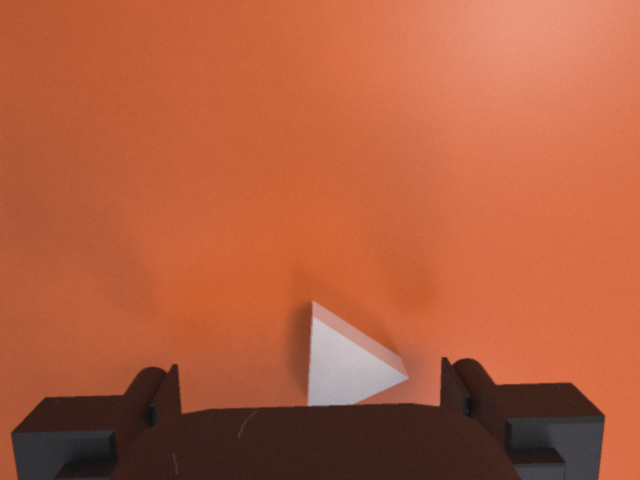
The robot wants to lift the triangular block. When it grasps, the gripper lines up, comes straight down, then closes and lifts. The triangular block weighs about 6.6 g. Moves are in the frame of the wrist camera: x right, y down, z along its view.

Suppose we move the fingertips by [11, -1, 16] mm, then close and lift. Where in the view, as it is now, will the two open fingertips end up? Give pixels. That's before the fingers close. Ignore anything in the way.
[230, 371] and [464, 364]

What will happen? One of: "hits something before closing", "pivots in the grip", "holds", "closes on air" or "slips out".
holds

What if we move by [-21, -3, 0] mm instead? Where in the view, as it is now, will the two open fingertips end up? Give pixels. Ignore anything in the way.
[105, 379] and [366, 372]

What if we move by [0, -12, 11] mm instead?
[190, 337] and [431, 331]
